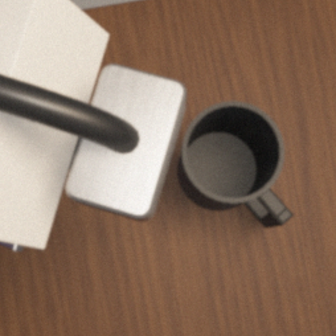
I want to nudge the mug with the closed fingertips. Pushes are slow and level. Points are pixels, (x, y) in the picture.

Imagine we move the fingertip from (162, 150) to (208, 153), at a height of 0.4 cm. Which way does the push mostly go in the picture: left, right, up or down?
right

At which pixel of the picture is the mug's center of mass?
(228, 168)

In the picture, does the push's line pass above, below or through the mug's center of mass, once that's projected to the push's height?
Above it

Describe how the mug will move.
It slides, and turns clockwise by about 10° (seen from above).
